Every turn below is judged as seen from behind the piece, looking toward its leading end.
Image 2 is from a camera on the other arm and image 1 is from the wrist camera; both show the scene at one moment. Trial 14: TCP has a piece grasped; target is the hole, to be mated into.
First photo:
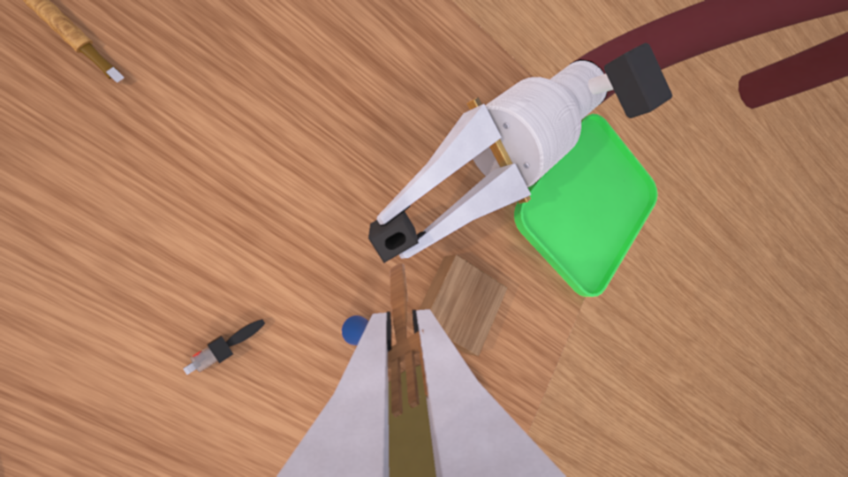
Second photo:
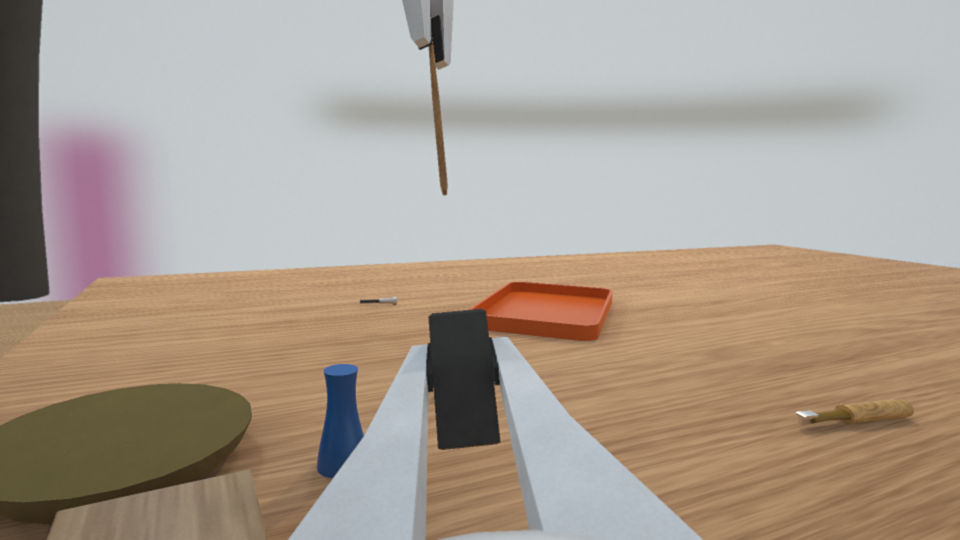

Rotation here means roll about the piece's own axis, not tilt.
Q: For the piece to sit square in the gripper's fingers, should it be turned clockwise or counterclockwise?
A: Clockwise

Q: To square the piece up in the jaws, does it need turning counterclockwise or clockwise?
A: Clockwise
